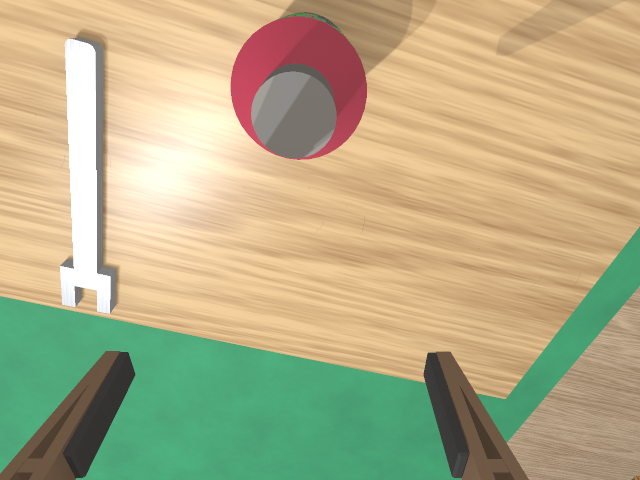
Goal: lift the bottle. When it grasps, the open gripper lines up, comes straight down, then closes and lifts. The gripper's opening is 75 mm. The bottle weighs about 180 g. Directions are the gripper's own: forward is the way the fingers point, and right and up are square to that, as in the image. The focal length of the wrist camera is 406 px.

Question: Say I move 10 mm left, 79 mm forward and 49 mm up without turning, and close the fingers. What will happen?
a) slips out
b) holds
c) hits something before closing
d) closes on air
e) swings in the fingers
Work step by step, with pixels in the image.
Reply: Open fingertips: [159, 99] and [365, 100]
Their height above the table: 112 mm
Way in: clear.
The fingers overlap it by 18 mm from their tips.
Width at the pads: 29 mm
Once gripped, the pads press on it head-on.
Weight: about 180 g
Center of mass: [302, 79], 2 mm horizontally from the middle of where it's gripped
The pads can hold that.
Answer: b

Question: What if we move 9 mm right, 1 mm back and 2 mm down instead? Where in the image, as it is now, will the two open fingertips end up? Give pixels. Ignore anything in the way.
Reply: [167, 370] and [457, 370]

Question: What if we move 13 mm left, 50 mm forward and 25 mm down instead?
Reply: [164, 311] and [355, 311]

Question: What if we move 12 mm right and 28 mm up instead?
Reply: [158, 274] and [495, 274]

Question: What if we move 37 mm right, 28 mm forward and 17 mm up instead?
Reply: [282, 250] and [535, 251]

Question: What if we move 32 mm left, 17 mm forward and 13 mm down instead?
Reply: [60, 350] and [302, 351]
